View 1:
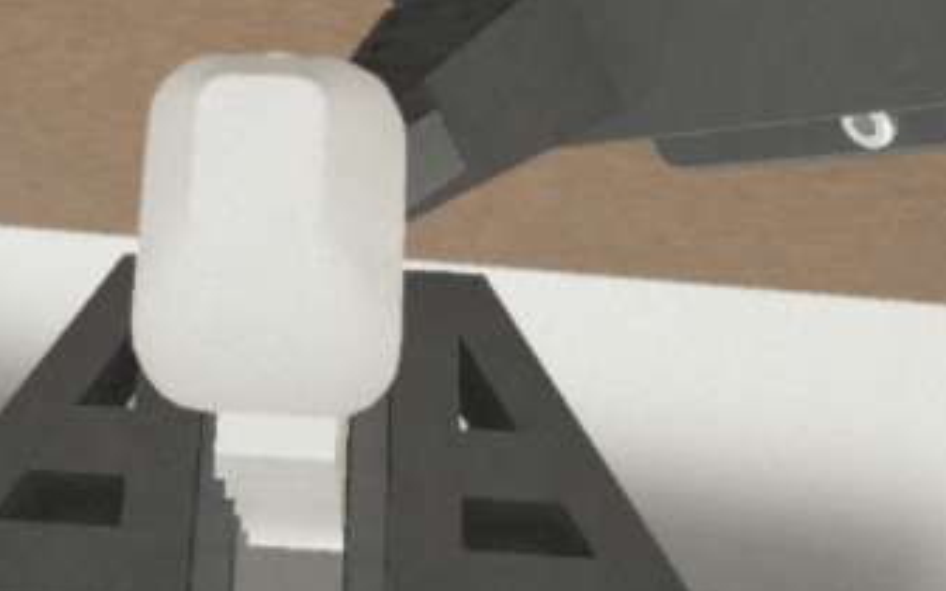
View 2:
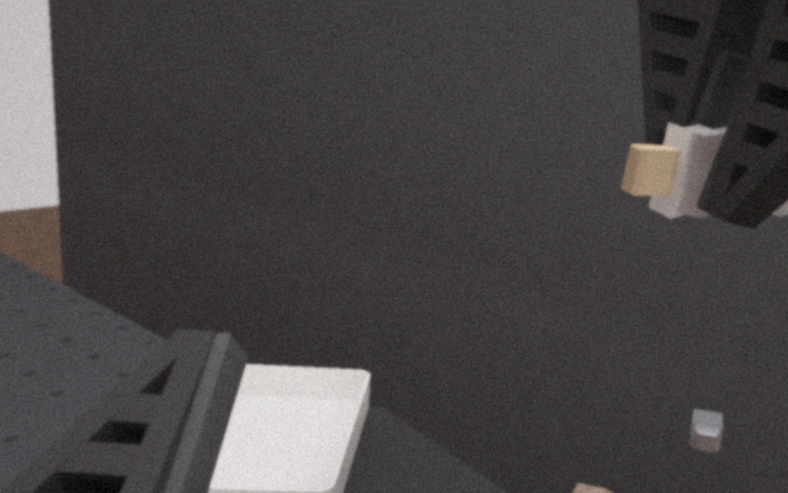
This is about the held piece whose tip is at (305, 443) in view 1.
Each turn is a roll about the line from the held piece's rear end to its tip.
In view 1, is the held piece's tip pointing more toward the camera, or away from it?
Away
